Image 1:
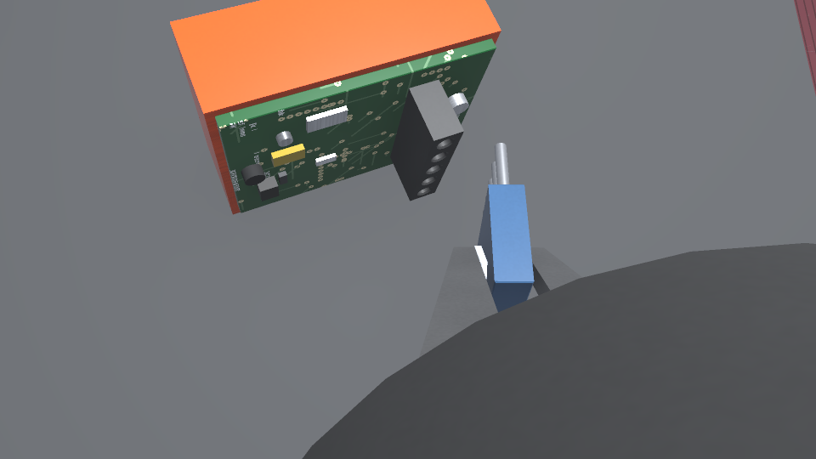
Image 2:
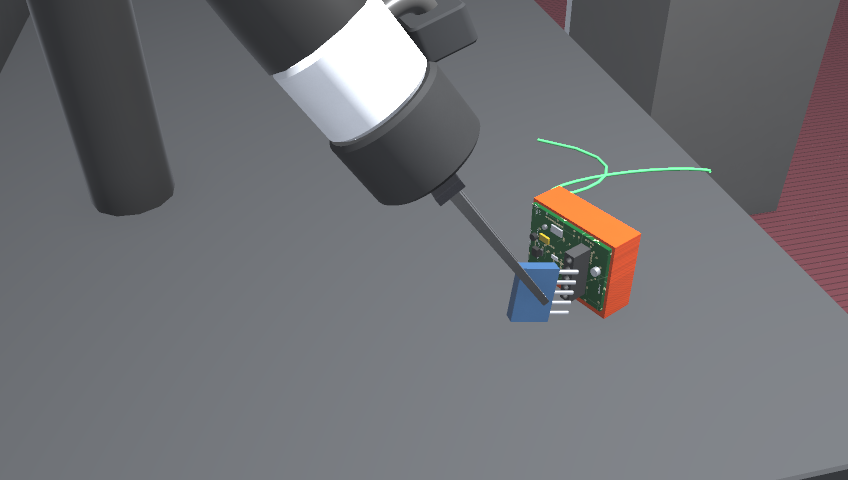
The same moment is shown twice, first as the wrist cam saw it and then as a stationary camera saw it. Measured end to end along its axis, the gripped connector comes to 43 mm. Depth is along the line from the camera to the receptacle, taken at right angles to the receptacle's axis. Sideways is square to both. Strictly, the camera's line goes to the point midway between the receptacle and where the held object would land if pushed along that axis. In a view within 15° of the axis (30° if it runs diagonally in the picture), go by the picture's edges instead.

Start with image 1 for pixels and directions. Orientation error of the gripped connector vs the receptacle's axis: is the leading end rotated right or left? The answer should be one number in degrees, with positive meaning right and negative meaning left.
19

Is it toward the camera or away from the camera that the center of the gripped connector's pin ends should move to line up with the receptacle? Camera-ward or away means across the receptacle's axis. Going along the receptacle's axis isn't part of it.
toward

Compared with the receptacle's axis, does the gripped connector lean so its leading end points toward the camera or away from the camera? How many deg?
away, 21 degrees

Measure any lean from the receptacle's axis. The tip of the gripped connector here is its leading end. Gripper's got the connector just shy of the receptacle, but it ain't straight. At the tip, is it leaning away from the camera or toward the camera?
Away

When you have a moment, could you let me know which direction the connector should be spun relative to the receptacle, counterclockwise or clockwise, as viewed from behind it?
Clockwise

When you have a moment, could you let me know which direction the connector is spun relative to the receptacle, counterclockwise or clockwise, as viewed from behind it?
Counterclockwise
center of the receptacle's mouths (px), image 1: [434, 169]
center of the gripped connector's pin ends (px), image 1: [493, 181]
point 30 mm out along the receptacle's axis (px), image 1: [477, 262]
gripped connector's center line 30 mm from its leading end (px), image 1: [500, 273]
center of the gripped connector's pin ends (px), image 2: [572, 292]
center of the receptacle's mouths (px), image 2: [566, 278]
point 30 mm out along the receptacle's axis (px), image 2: [535, 295]
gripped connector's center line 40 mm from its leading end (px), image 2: [517, 292]
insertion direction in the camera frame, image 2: [0.80, -0.37, 0.48]
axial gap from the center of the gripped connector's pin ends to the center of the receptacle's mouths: 10 mm
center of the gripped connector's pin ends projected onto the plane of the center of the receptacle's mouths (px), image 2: [582, 286]
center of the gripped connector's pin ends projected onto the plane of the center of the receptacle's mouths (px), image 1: [479, 152]

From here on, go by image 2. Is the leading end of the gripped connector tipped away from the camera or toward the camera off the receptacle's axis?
toward

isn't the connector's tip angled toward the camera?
yes
